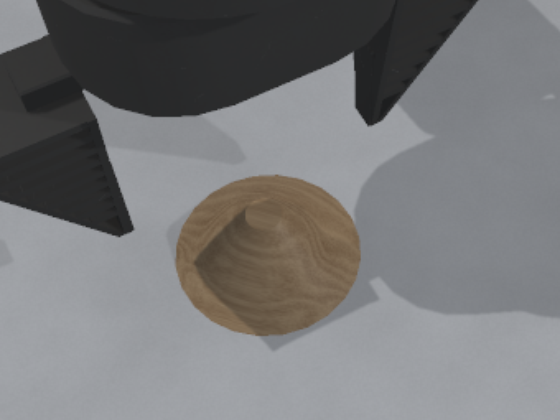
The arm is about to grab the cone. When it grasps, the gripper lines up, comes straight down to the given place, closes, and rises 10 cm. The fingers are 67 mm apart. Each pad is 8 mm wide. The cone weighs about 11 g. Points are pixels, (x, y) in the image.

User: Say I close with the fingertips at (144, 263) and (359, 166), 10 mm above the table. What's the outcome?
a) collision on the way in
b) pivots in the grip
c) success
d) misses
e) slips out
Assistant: e
